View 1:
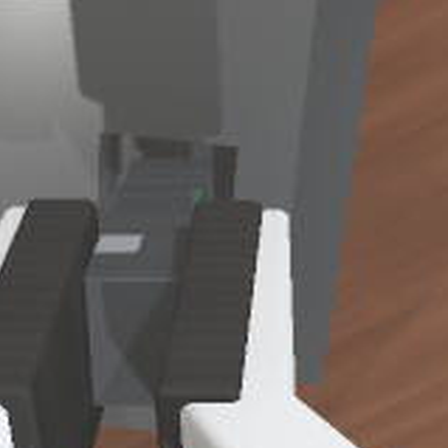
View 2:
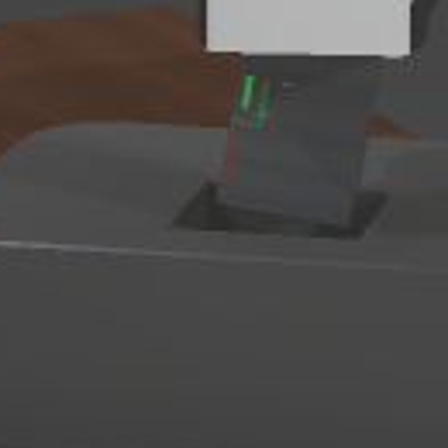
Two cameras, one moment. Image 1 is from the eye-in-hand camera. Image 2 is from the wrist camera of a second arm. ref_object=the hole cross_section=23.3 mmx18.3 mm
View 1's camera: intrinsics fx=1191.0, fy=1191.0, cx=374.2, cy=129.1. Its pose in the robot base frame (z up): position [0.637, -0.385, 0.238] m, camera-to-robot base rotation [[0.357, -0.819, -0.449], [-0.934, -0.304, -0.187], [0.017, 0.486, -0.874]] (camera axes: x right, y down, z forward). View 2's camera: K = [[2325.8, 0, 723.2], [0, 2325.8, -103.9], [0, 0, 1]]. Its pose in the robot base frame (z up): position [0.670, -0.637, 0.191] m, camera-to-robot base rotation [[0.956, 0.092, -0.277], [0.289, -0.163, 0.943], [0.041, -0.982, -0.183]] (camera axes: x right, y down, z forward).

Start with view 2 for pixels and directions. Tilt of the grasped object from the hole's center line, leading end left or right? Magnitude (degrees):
9° left
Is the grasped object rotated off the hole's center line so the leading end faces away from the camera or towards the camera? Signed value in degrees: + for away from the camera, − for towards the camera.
3
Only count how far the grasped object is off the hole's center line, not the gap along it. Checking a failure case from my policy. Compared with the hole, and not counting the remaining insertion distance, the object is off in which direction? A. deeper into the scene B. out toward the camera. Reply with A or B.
B
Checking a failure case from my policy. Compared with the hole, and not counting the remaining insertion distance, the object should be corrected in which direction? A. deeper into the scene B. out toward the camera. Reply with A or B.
A
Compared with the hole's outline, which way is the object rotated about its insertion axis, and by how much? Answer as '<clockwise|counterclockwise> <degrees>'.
counterclockwise 6
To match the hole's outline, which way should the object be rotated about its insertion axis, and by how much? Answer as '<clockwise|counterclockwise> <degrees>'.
clockwise 6
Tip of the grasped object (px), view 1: (175, 212)
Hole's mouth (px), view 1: (164, 212)
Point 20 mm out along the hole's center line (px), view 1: (142, 301)
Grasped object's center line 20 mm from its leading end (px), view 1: (156, 279)
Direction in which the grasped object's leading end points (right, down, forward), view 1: [-0.04, -0.33, 0.94]
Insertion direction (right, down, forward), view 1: [-0.02, -0.49, 0.87]
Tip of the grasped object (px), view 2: (287, 202)
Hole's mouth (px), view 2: (280, 209)
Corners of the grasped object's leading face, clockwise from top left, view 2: (230, 176), (356, 199), (346, 229), (215, 205)
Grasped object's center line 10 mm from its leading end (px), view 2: (301, 124)
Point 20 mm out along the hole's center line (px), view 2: (281, 50)
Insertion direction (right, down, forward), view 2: [-0.04, 0.98, 0.18]
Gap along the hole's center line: 2 mm
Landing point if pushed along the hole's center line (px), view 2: (287, 214)
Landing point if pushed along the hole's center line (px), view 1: (176, 206)
